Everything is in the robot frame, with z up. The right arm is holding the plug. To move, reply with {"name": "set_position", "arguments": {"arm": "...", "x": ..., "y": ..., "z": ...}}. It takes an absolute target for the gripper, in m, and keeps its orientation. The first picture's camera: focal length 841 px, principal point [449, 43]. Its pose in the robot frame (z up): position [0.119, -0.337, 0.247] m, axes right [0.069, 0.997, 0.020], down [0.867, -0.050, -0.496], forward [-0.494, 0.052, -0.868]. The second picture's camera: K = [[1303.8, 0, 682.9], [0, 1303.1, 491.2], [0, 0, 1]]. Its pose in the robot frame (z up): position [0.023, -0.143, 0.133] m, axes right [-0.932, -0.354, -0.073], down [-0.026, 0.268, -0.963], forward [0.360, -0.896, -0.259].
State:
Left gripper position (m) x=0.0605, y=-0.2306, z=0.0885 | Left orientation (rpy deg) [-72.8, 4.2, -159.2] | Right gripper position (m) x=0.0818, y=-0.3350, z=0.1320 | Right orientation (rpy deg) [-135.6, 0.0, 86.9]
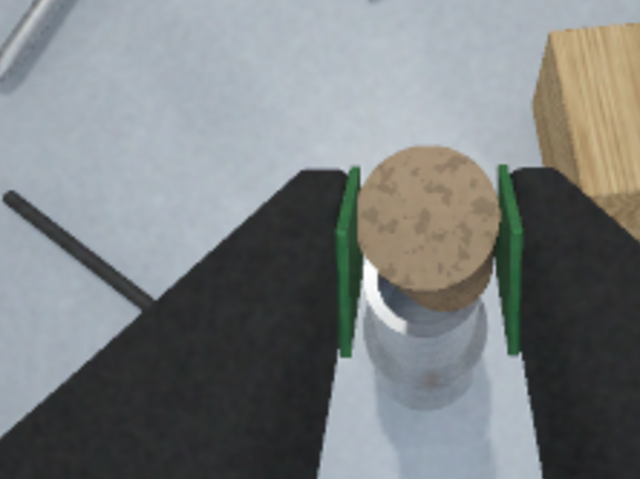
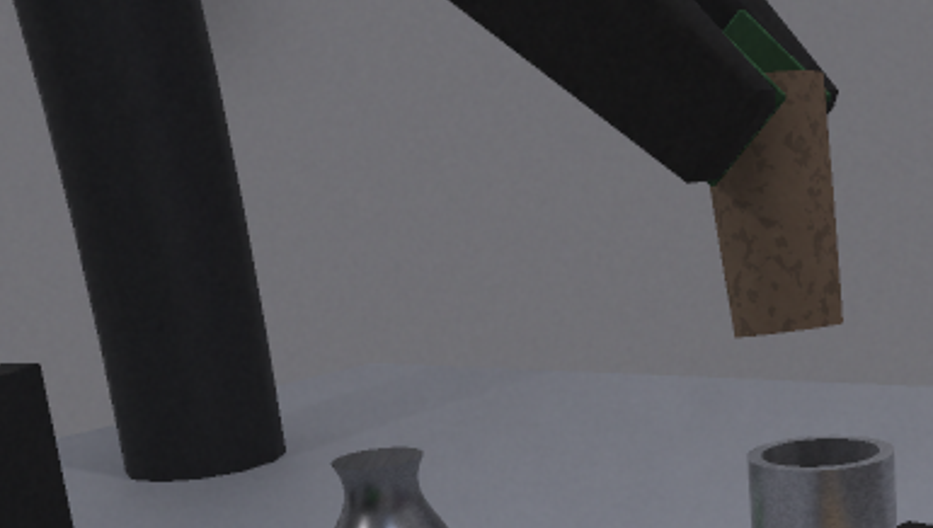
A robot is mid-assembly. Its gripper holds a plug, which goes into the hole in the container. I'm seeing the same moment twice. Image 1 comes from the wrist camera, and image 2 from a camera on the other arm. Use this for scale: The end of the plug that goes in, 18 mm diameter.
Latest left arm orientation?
[-72.8, 4.2, -159.2]
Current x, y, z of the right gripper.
x=0.0818, y=-0.3350, z=0.1320
